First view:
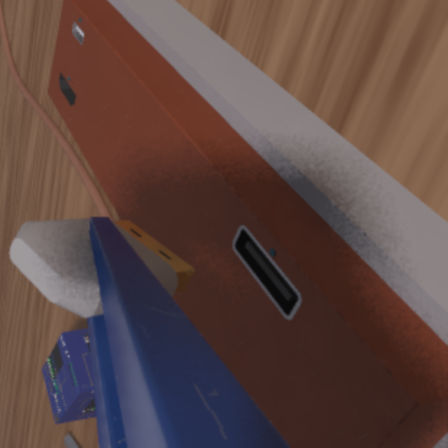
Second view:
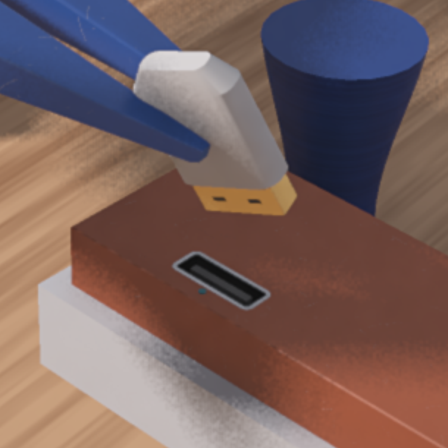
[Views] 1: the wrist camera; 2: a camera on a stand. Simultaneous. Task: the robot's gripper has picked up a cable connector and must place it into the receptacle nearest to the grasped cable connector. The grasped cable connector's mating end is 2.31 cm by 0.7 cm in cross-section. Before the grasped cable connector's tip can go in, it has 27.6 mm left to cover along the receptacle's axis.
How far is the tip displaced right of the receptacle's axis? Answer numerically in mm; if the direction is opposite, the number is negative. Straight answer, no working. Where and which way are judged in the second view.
6.4

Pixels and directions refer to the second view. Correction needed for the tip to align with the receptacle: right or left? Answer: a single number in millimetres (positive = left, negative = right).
6.4

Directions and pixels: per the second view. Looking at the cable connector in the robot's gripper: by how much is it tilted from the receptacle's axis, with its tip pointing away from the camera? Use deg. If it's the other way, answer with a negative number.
4

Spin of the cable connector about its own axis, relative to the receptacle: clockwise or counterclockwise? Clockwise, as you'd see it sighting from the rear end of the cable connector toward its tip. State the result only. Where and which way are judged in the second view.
Counterclockwise

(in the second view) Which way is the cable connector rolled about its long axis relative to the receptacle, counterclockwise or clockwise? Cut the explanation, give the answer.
Counterclockwise

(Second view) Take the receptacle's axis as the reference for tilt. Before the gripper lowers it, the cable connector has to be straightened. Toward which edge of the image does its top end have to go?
Right

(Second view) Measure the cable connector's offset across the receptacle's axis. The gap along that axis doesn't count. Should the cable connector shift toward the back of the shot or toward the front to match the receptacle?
Toward the back

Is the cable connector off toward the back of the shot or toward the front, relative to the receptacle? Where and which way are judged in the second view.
Toward the front

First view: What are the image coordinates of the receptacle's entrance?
(264, 270)

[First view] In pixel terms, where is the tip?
(154, 253)

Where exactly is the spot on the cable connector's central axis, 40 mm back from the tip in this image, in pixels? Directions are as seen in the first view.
(45, 267)

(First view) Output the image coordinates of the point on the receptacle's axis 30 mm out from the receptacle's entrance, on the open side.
(162, 283)

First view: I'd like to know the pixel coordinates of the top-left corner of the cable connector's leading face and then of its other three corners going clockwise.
(128, 219), (195, 269), (184, 292), (119, 240)

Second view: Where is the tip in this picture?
(251, 203)

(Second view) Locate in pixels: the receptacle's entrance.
(221, 280)

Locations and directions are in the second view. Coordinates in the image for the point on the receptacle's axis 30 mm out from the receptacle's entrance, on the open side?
(224, 178)

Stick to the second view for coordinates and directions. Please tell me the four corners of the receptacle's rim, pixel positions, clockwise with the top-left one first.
(175, 266), (196, 253), (268, 294), (246, 308)

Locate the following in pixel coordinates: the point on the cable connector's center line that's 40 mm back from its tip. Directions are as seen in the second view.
(180, 71)

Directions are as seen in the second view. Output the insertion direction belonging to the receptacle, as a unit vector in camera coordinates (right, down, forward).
[-0.04, 0.81, 0.59]

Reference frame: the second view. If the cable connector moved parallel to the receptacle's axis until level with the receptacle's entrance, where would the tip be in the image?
(246, 296)

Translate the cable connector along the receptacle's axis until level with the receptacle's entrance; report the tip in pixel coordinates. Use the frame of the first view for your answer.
(245, 243)

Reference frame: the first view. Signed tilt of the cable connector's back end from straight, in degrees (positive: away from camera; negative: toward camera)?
-25°

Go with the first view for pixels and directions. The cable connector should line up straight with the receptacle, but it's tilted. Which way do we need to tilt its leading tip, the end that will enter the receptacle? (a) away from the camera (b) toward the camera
b
